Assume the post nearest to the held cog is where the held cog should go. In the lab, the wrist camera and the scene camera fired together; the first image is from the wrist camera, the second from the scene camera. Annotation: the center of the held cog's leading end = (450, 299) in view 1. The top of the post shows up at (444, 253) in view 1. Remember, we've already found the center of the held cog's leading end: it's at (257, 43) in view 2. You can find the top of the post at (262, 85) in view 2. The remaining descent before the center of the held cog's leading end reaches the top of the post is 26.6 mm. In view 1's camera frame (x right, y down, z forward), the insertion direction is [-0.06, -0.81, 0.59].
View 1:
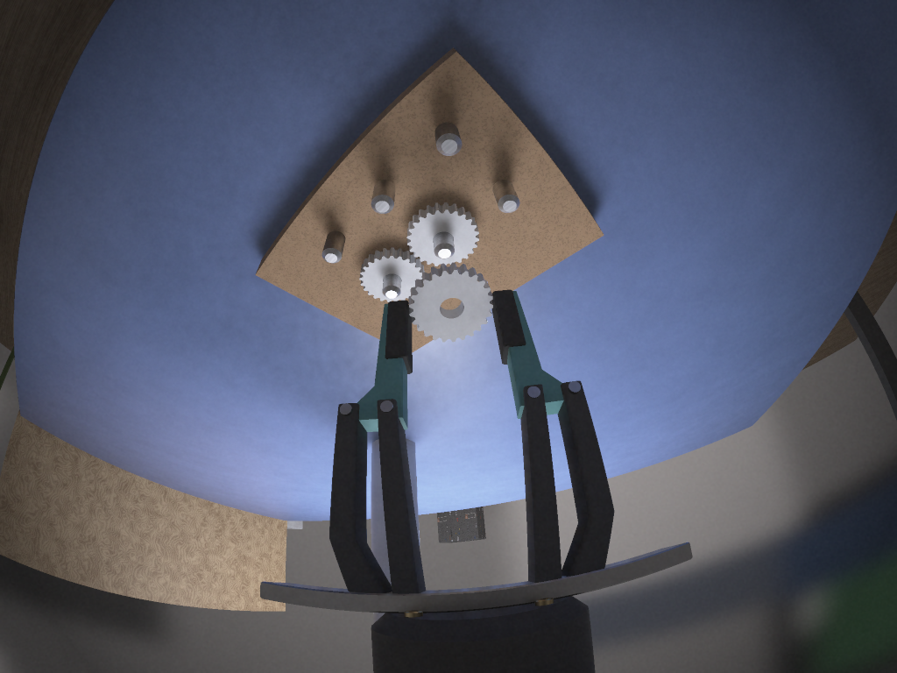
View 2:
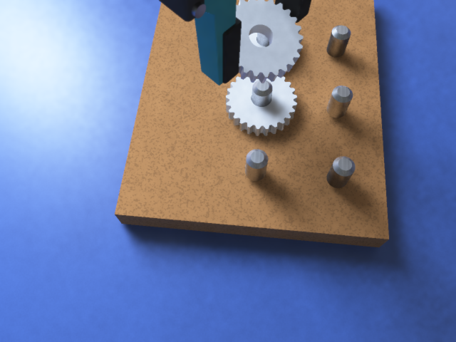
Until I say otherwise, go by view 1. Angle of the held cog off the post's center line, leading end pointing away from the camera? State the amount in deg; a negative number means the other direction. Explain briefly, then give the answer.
Leading end at (450, 299)
10 mm back along its center line: (452, 311)
If it were straight, that would be at (451, 316)
The difference has a component of 4.1 px towards the camera
At about 1.48 px/mm, that's 4.1 / 1.48 = 2.8 mm
Its rear end leans asin(2.8 / 10) = 16° that way, so its leading end points away from the camera
Answer: 16

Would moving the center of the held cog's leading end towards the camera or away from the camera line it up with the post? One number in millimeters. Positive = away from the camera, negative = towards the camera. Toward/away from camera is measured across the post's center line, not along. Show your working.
View 1: leading end at (450, 299), post at (444, 253)
View 2: leading end at (257, 43), post at (262, 85)
Let g be the gap along the axis, d the offset away from view 1's camera, and s the offset to the right in view 1
s ≈ 0.4 mm
In view 1 it looks 21.1 mm out along the axis: 0.65 g + 0.76 d = 21.1
In view 2 it looks -4.3 mm across the axis (right is positive): -0.8 d - 0.6 s = -4.3
Solving: g = 26.5 mm, d = 5.1 mm
Answer: -5.1

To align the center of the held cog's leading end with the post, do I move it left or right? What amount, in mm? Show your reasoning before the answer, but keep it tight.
Leading end at (450, 299), post at (444, 253)
Gap along the axis ≈ 26.6 mm
Pushed straight on, it lands at (446, 261)
Its miss has a component of 0.7 px right
Scale that way ≈ 2.01 px/mm
Offset = 0.7 / 2.01 = 0.3 mm
Answer: Left, 0.3 mm
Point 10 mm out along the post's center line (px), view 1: (446, 267)
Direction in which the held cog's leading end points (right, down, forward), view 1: [-0.11, -0.60, 0.79]
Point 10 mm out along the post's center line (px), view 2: (264, 73)
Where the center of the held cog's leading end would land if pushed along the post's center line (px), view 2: (254, 80)

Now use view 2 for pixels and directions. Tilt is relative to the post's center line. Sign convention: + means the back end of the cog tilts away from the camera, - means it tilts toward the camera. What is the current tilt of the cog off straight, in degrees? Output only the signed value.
-13

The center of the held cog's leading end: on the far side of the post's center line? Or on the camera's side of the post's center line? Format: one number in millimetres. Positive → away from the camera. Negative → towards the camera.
2.9

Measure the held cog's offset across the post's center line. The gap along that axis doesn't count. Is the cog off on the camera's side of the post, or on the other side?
the other side

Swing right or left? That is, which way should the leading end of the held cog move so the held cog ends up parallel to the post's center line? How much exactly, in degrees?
Right, 10°
